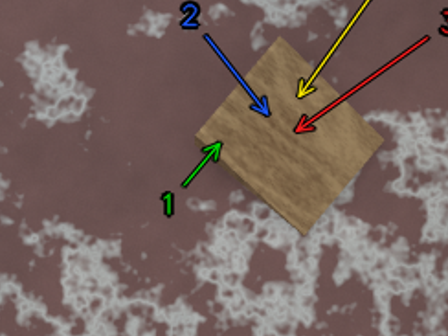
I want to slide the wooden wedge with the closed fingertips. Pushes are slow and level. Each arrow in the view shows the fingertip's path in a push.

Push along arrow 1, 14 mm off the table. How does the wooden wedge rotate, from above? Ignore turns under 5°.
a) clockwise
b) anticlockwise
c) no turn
a
